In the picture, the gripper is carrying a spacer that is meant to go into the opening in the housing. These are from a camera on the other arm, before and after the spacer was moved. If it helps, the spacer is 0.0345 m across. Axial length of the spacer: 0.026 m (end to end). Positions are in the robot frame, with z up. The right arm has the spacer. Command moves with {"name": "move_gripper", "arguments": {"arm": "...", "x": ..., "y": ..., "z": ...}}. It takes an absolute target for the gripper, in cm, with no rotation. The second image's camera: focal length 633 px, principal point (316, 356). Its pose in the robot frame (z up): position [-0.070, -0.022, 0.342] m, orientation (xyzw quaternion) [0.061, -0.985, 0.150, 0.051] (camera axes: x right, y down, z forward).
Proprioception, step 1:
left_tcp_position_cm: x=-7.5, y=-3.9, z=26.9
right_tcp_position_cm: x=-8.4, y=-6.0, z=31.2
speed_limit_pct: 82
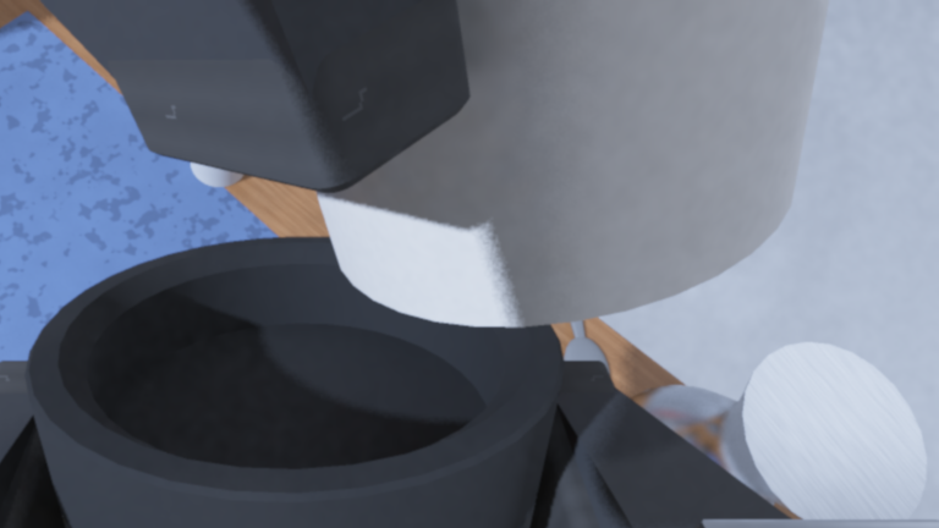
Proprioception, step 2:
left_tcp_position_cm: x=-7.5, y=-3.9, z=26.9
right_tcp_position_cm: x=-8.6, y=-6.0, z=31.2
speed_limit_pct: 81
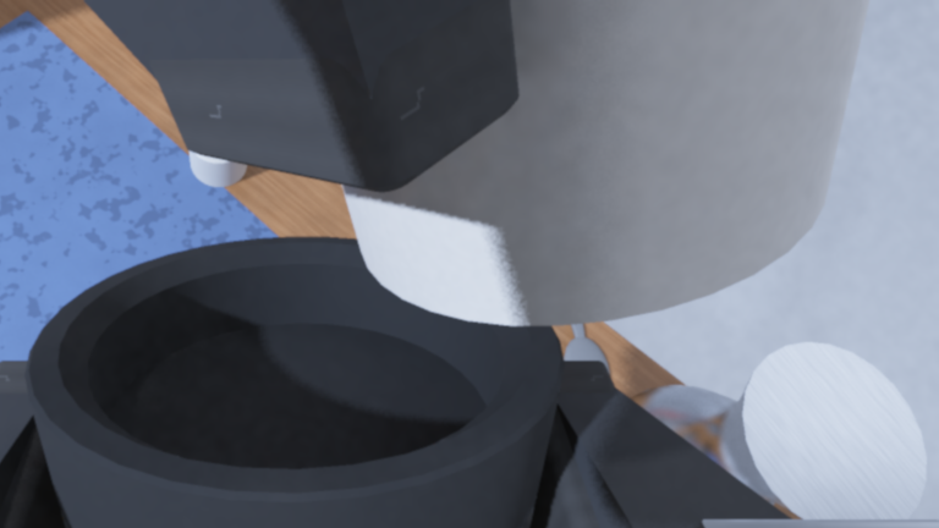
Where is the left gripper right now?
x=-7.5, y=-3.9, z=26.9
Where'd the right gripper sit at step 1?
x=-8.4, y=-6.0, z=31.2
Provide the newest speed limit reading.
81%
